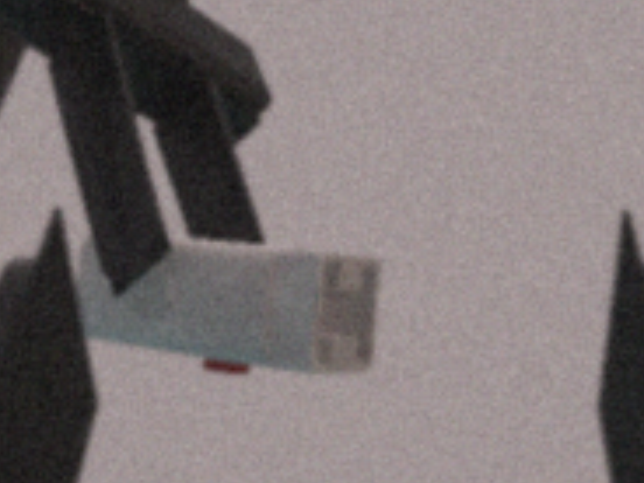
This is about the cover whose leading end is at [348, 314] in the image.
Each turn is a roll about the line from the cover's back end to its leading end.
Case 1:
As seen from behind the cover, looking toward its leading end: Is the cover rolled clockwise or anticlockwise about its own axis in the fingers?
clockwise

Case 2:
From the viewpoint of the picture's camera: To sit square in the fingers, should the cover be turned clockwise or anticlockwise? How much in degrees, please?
17° clockwise

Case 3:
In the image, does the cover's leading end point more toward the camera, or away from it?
toward
